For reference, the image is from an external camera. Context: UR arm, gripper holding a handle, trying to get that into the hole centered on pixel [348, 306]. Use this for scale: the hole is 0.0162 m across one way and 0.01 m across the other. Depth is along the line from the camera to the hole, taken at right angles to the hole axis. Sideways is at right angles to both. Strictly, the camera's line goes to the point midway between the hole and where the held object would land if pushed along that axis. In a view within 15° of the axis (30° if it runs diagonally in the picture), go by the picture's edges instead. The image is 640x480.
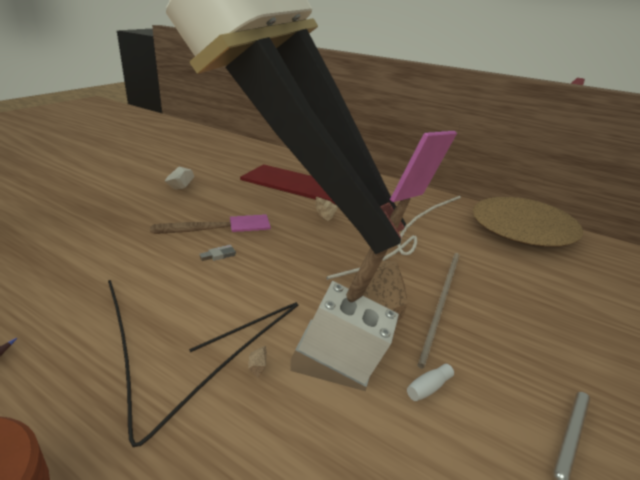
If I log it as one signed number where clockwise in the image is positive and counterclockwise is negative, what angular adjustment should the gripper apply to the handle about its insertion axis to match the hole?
-27°

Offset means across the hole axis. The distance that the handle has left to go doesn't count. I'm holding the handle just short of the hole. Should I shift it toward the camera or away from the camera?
I should shift it toward the camera.

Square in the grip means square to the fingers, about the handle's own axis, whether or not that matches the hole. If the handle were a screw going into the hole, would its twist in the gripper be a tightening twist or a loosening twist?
It would be a tightening twist of 27 degrees.

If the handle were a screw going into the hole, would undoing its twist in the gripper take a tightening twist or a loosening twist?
It would take a loosening twist of 27 degrees.
